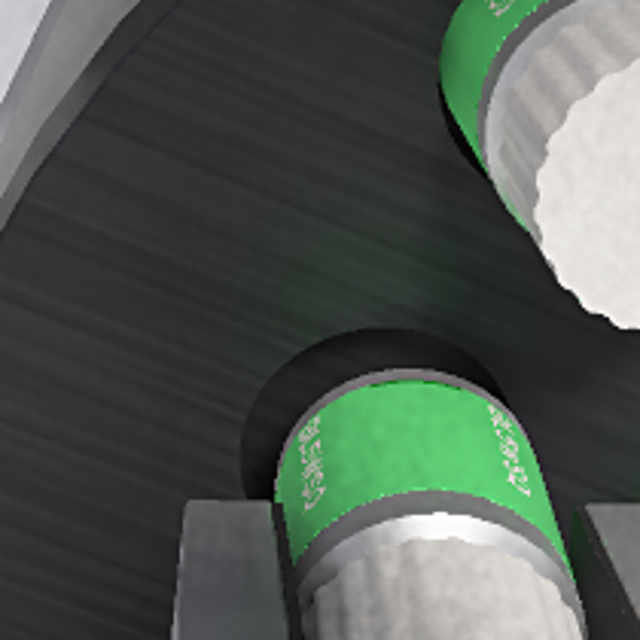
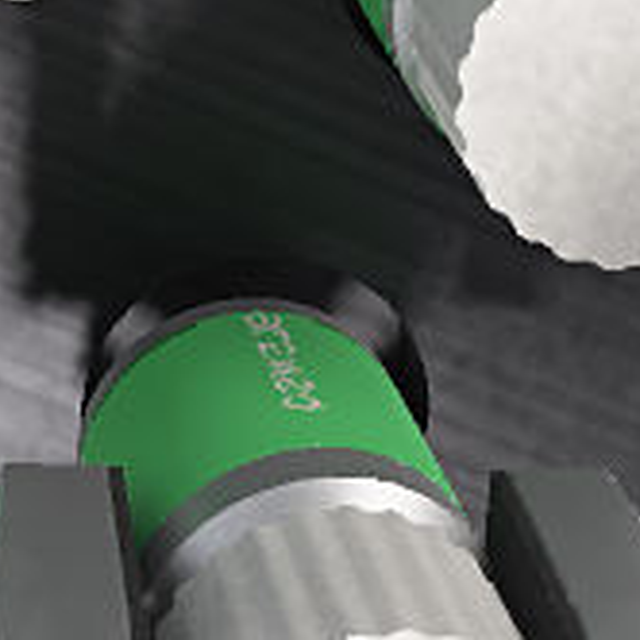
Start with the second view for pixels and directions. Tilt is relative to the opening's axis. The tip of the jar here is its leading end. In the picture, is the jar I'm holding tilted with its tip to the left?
Yes
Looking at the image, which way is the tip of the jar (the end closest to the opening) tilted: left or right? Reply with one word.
left
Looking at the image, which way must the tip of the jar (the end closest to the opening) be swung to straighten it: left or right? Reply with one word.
right
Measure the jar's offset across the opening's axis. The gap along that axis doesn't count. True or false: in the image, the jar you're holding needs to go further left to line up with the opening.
False
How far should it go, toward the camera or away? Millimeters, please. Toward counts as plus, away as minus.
-1.0 mm
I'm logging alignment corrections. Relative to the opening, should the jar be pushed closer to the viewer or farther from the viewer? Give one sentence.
It should be pushed farther from the viewer.
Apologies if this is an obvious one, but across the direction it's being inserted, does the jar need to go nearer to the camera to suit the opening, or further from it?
further
